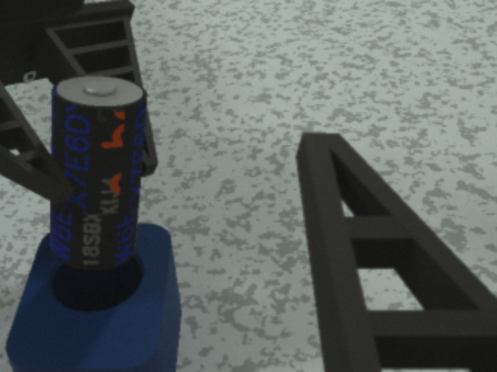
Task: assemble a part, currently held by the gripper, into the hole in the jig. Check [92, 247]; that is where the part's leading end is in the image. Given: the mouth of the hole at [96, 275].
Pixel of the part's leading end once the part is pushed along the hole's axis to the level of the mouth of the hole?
[99, 274]
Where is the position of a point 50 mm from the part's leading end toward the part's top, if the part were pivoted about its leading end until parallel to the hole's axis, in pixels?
[60, 105]
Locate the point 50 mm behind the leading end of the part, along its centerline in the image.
[99, 90]
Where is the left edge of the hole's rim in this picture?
[51, 286]
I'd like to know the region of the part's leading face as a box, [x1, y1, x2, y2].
[49, 225, 135, 271]
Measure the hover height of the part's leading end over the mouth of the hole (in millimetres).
11.2 mm
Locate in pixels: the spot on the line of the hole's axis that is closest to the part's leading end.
[89, 248]
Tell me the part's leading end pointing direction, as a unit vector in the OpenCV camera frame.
[-0.06, 0.90, 0.44]
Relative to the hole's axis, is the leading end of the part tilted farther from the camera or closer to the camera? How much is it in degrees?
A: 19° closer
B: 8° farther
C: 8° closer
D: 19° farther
C
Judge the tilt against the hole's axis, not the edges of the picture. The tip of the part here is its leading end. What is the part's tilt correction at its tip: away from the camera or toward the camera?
The tip needs 8° away from the camera.
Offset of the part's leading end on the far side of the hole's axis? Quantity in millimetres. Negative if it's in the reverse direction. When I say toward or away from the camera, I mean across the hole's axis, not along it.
0.5
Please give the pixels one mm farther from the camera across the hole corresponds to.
2.2
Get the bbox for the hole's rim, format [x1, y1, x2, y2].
[51, 245, 141, 309]
